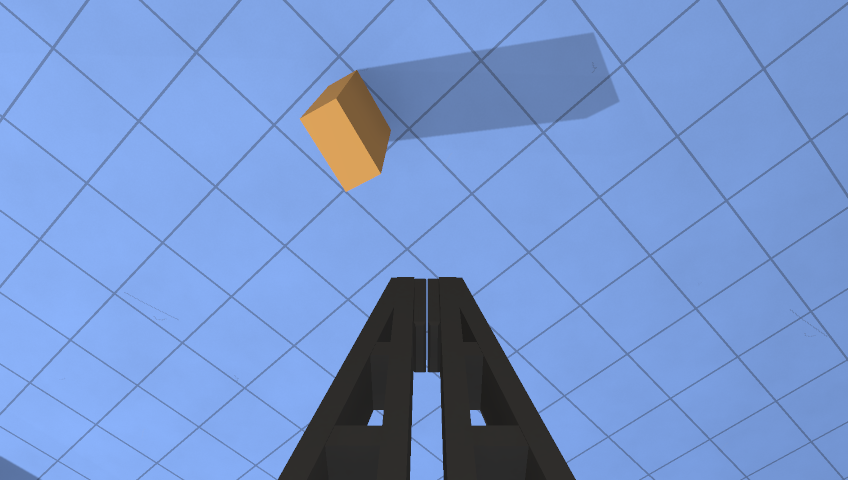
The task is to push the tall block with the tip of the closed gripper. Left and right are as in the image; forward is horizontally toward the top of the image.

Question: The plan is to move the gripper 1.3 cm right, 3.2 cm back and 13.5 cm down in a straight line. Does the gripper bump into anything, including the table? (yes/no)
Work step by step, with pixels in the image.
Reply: Path of the gripper's tip: (426, 301) to (455, 200)
Height above the table: 20.9 cm to 7.4 cm
Nothing is in the way.
Answer: no
